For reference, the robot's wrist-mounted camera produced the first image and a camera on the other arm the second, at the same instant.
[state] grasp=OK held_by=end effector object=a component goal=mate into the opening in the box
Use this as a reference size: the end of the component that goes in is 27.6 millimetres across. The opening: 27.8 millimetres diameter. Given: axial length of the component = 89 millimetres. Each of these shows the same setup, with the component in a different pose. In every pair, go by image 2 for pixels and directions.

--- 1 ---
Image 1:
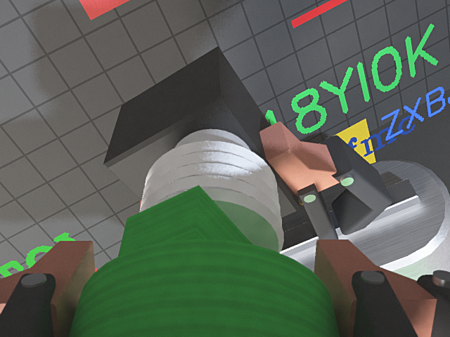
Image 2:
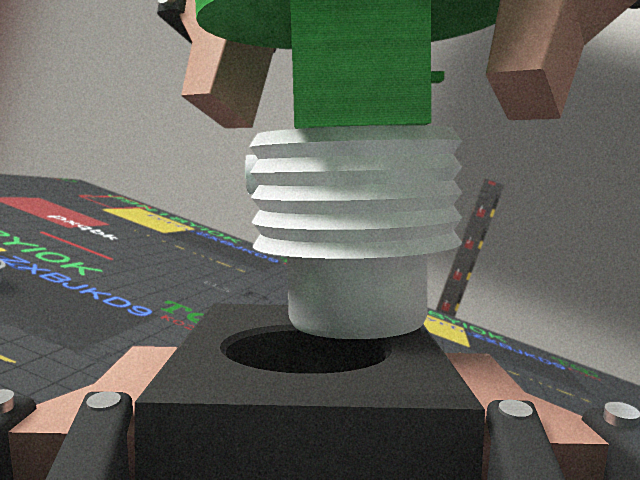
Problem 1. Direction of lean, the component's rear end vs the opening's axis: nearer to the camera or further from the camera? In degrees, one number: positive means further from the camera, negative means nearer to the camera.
-1
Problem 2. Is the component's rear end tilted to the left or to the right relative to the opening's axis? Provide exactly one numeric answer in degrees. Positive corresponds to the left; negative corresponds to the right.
3
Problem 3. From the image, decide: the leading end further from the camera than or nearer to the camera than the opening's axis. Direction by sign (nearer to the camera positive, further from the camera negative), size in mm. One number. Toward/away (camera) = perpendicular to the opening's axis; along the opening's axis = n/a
-16
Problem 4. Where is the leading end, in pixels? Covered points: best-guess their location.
(357, 320)
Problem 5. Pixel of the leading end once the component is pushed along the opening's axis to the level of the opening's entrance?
(357, 324)

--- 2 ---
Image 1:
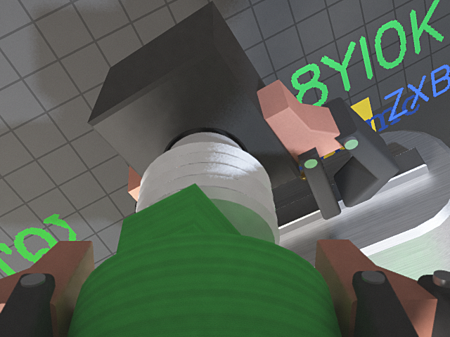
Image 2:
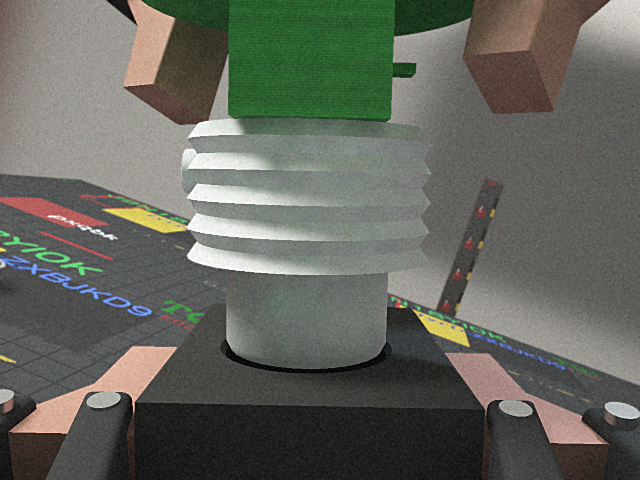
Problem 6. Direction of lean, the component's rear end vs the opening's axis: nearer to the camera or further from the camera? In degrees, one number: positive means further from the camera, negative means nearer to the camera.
0
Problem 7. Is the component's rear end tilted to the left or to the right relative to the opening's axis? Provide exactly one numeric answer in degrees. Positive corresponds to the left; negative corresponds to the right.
0
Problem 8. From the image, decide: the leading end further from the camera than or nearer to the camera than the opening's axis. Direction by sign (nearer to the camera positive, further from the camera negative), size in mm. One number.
0
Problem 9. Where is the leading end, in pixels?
(306, 344)
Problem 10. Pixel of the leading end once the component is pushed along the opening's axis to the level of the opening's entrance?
(306, 345)

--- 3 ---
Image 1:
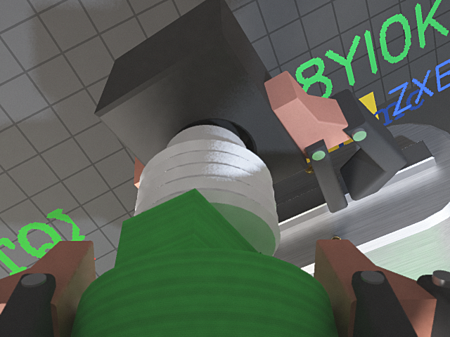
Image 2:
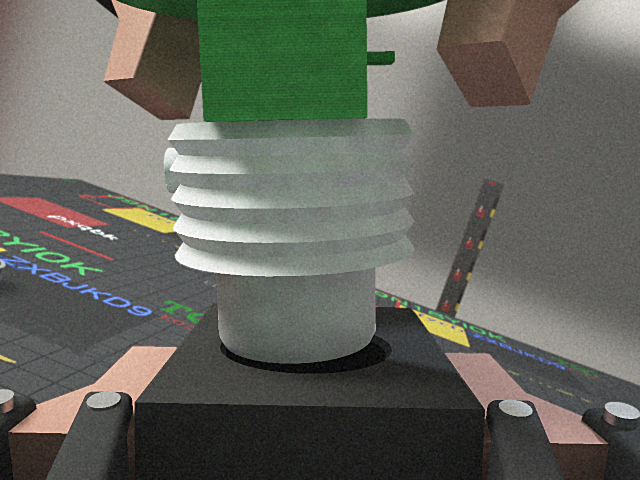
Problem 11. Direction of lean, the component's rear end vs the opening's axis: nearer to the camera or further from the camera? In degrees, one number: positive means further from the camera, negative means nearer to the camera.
-4
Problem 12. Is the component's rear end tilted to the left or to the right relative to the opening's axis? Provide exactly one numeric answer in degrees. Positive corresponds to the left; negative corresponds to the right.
3
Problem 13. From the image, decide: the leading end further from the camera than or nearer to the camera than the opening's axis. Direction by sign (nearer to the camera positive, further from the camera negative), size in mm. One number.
-2
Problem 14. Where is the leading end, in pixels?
(298, 335)
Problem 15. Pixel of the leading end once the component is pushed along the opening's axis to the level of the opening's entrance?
(297, 342)

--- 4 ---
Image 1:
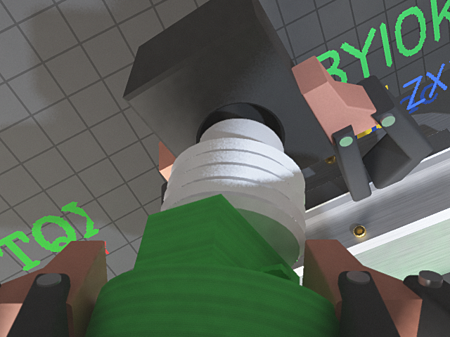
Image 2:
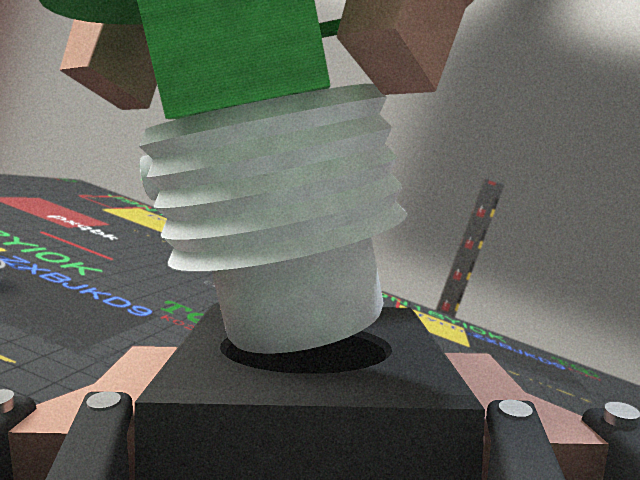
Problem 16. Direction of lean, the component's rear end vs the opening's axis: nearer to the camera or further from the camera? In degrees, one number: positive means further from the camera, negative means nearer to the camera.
-4
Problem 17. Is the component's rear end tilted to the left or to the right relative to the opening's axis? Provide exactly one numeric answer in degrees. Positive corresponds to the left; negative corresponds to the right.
13
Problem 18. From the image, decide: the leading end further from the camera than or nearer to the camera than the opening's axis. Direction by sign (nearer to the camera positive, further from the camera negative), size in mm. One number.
0
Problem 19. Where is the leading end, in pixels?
(306, 322)
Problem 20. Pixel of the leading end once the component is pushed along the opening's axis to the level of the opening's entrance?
(305, 345)
